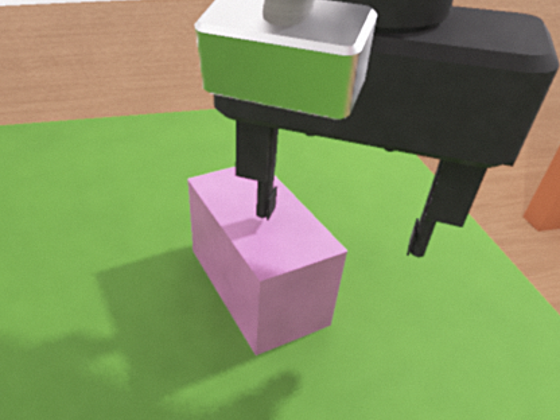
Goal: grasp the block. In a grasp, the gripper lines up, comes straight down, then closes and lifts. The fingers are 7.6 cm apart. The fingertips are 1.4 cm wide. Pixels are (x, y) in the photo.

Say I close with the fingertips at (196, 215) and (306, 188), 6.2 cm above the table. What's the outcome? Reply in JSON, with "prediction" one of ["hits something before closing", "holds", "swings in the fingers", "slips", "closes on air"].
{"prediction": "holds"}
